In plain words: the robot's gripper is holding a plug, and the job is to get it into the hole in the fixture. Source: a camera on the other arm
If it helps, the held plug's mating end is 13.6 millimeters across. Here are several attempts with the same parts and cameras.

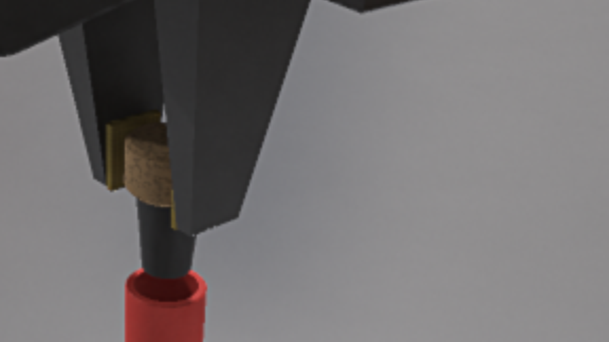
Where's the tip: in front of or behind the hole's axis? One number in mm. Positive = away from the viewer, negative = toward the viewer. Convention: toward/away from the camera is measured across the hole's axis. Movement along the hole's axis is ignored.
0

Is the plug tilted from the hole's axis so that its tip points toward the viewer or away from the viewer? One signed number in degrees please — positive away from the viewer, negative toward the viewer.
0
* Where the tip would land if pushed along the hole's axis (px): (165, 284)
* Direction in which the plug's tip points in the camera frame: [-0.12, 0.82, 0.55]

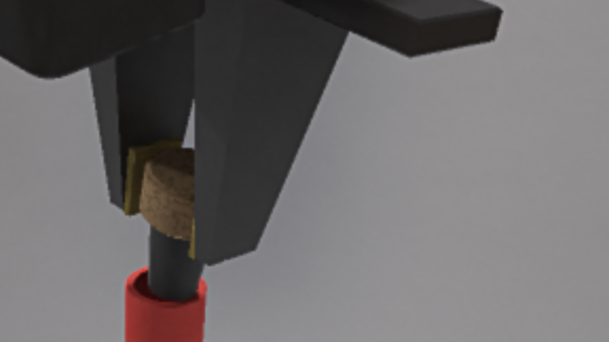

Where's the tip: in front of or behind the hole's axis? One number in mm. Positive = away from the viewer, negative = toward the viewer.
-2

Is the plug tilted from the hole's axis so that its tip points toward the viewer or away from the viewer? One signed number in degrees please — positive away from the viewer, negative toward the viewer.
7
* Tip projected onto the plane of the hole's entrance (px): (172, 288)
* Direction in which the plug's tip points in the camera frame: [-0.22, 0.74, 0.63]

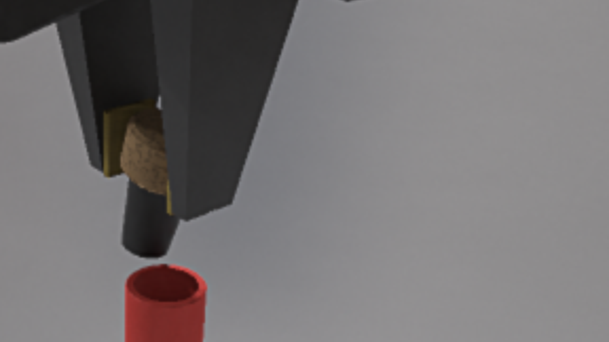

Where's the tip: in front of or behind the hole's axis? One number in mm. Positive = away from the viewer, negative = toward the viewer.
10

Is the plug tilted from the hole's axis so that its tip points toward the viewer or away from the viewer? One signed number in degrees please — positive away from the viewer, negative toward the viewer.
5
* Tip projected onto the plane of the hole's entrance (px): (144, 260)
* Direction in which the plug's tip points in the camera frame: [-0.30, 0.76, 0.58]

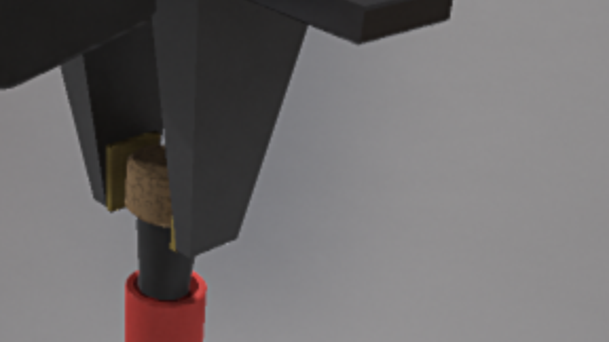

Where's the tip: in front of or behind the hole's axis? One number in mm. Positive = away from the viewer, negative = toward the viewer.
-2

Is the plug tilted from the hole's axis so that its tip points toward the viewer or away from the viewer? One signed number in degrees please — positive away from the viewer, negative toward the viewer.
-3
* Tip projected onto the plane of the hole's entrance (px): (164, 289)
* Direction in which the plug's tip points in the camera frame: [-0.14, 0.85, 0.51]

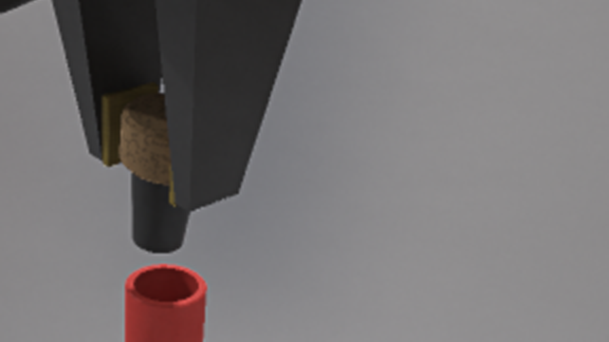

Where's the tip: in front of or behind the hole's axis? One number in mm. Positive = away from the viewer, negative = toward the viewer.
-1

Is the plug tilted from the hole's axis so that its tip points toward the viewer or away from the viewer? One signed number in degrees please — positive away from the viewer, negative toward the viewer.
5
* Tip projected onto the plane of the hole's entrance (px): (156, 285)
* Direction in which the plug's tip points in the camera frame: [-0.18, 0.77, 0.61]

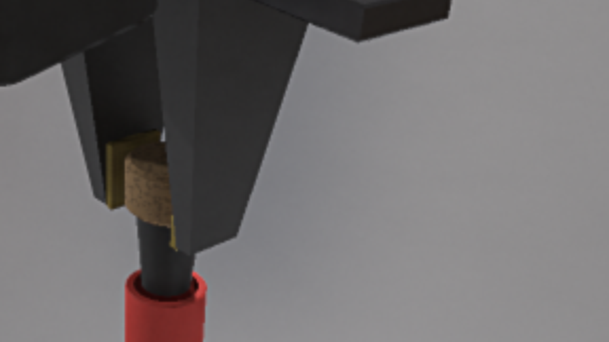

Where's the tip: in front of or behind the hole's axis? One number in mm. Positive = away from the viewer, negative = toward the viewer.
0

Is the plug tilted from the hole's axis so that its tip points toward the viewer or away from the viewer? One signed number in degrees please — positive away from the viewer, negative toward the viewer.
0
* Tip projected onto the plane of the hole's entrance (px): (166, 284)
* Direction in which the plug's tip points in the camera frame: [-0.12, 0.83, 0.55]

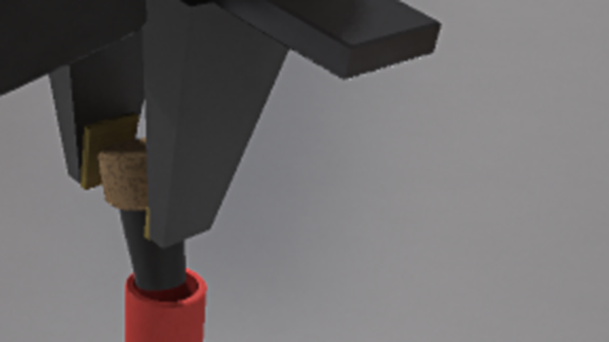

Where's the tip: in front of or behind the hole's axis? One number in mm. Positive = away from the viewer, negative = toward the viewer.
-1

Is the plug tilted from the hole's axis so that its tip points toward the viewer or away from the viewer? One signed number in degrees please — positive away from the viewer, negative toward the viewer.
-12
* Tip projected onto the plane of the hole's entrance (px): (161, 287)
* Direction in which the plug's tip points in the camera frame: [0.07, 0.92, 0.40]

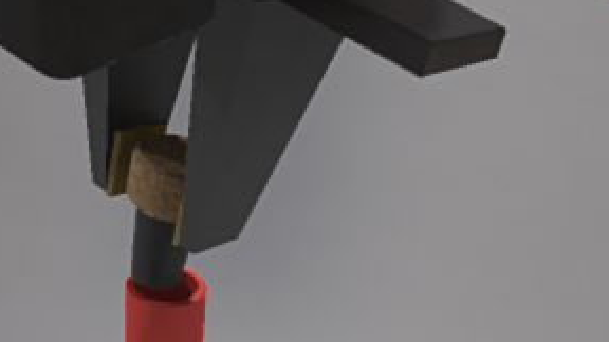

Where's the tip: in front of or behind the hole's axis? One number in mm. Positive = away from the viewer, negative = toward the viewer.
-1

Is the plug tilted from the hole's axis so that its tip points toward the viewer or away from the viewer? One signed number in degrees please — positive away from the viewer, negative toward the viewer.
2
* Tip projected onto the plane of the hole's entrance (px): (155, 286)
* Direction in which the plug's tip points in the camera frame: [-0.26, 0.79, 0.55]
